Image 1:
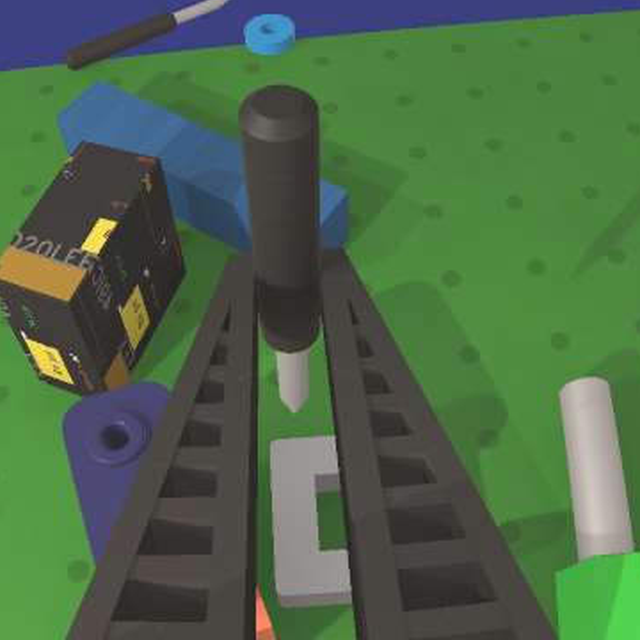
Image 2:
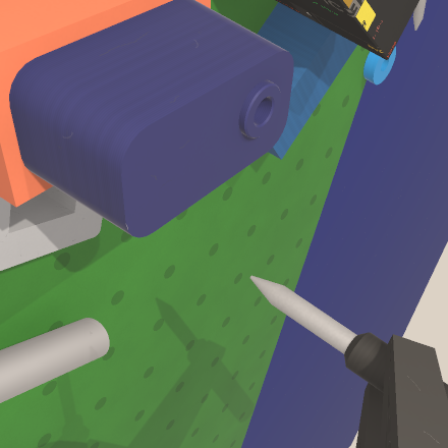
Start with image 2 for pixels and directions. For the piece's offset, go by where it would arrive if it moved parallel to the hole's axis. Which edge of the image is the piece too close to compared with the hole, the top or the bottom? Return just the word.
bottom
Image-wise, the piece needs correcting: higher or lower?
Higher
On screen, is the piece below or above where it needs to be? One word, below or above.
below
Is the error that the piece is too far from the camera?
Yes
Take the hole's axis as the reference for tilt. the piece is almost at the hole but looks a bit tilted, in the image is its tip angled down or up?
its tip is angled up.
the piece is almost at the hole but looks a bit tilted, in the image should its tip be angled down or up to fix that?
its tip should be angled down.
